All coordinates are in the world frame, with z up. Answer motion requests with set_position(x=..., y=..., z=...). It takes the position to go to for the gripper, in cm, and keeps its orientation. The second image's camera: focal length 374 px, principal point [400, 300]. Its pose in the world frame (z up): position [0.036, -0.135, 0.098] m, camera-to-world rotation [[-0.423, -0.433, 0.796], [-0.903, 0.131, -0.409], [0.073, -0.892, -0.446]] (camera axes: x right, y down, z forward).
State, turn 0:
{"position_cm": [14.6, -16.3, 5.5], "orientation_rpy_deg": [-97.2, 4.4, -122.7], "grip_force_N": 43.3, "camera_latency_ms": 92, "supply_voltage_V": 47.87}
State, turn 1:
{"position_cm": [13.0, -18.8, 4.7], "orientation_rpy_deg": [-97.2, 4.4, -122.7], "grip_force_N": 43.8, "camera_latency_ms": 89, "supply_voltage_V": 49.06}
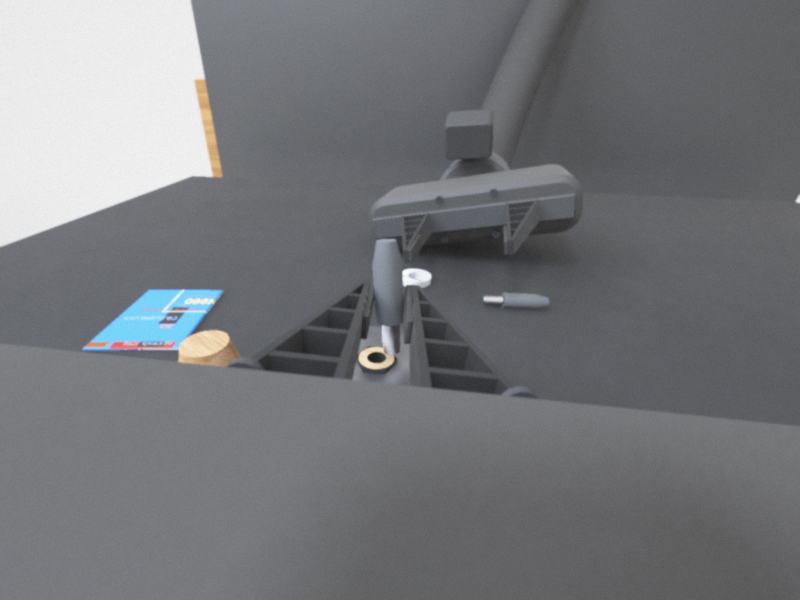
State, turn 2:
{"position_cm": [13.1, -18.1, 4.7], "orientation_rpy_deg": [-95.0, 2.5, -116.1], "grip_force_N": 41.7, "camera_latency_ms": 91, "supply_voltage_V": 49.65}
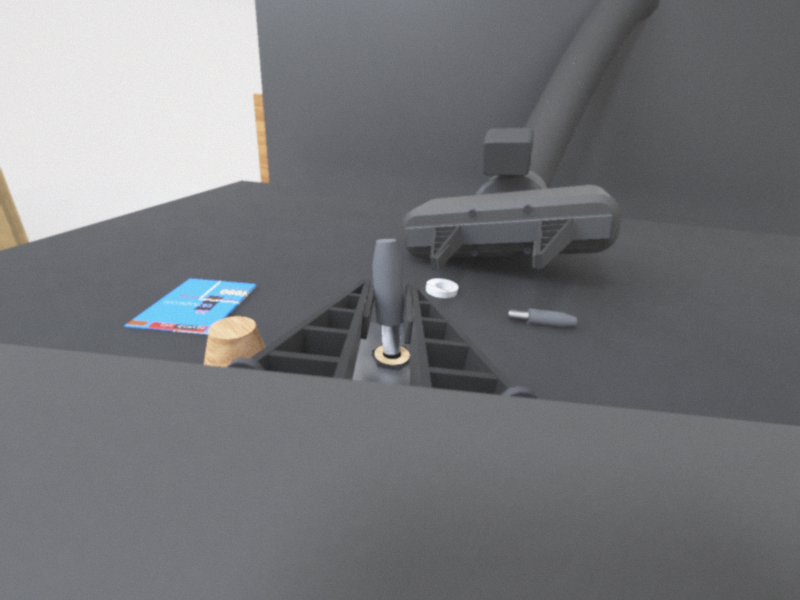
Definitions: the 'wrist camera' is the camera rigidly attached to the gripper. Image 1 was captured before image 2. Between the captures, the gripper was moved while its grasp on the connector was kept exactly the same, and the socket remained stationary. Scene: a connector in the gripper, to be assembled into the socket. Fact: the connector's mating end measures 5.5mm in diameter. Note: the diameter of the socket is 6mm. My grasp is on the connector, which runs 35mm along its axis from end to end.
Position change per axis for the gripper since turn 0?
[-1.5, -1.8, -0.8]
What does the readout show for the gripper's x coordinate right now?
13.1 cm
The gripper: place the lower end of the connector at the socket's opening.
set_position(x=13.1, y=-18.1, z=4.7)
